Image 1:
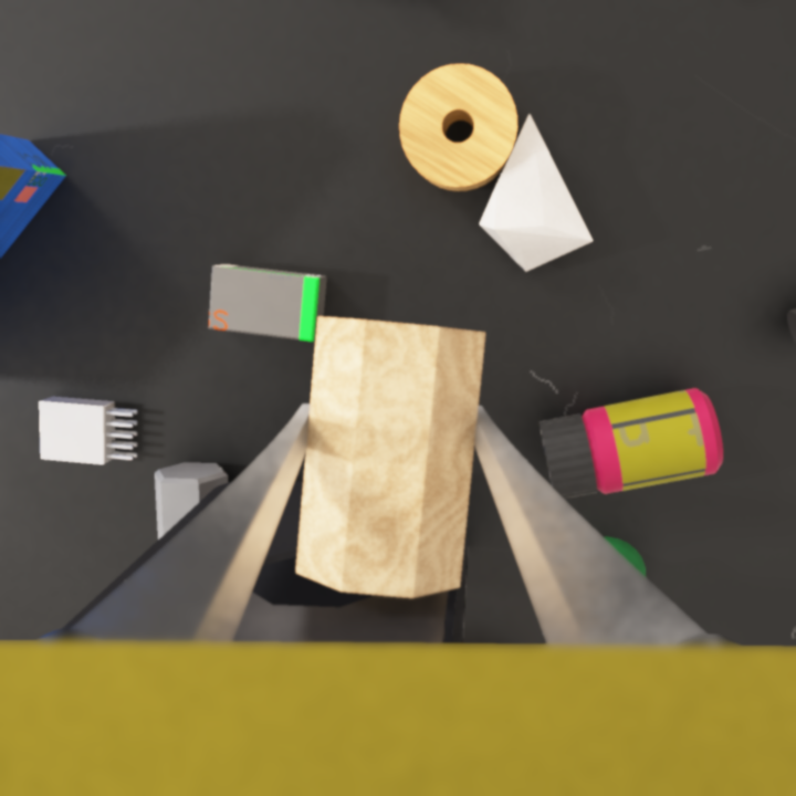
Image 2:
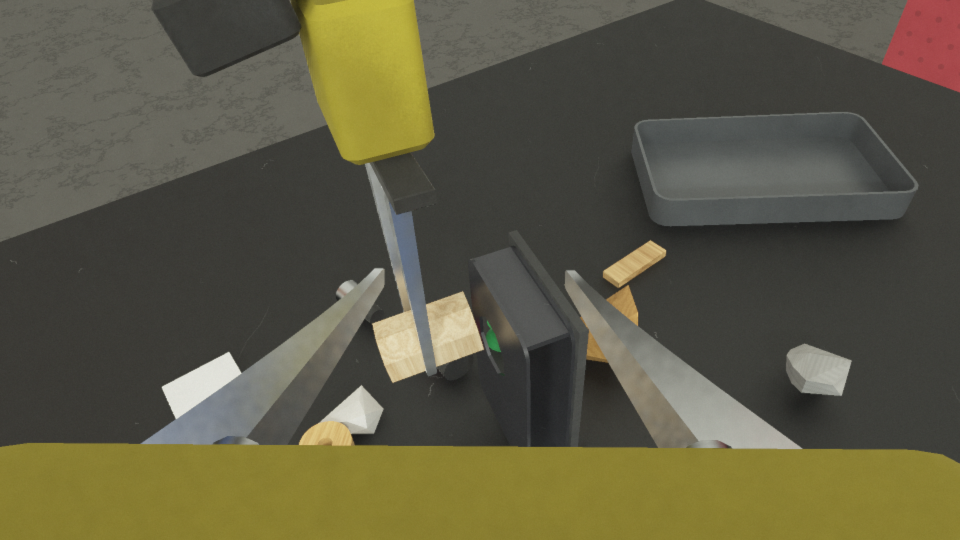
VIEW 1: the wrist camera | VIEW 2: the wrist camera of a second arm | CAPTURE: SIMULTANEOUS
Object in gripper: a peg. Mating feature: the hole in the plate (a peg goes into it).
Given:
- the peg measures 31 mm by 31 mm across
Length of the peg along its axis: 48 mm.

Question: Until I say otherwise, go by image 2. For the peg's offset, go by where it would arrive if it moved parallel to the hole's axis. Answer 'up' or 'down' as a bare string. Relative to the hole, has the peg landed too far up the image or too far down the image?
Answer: up
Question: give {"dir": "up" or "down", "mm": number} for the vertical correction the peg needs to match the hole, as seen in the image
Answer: {"dir": "down", "mm": 15.2}
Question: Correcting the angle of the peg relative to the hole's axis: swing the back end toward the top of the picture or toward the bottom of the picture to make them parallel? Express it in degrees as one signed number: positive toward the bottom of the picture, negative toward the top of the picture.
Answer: -1
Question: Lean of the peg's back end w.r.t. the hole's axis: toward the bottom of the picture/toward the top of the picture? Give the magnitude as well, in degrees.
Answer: down, 1 deg
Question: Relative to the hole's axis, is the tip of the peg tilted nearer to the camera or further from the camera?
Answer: nearer
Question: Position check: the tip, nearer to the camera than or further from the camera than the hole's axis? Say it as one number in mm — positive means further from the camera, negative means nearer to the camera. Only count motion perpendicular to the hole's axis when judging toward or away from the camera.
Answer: 1.8
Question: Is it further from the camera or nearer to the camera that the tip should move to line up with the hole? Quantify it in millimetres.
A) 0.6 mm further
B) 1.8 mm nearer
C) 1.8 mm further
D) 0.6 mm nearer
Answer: B
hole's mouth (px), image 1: (321, 573)
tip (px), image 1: (378, 570)
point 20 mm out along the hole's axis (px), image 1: (319, 481)
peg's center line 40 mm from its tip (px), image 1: (397, 367)
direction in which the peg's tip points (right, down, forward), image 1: [-0.09, 0.99, 0.08]
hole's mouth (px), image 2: (491, 345)
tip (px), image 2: (472, 320)
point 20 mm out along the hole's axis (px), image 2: (455, 358)
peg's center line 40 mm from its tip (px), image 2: (399, 347)
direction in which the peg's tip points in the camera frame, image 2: [0.94, -0.33, 0.08]
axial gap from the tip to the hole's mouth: 4.5 mm
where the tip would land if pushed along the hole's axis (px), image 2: (481, 317)
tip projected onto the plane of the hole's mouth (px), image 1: (378, 592)
